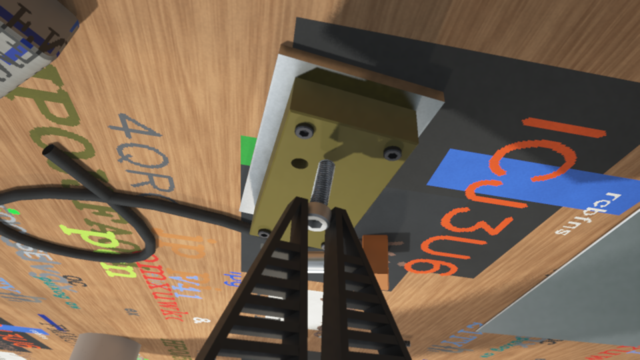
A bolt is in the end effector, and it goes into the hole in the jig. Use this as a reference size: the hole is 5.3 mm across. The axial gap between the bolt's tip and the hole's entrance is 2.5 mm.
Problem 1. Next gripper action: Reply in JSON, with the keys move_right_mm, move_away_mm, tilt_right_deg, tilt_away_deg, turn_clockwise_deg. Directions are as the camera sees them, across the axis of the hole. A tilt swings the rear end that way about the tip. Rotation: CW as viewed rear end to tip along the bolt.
{"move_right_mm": -8.2, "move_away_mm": 4.2, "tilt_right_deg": 6, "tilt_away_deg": 4, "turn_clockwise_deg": 0}
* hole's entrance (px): [299, 163]
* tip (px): [327, 164]
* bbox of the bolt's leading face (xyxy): [319, 158, 335, 170]
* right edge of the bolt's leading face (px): [335, 166]
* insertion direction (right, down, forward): [0.07, -0.81, 0.59]
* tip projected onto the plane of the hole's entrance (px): [327, 158]
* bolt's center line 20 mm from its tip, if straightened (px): [322, 224]
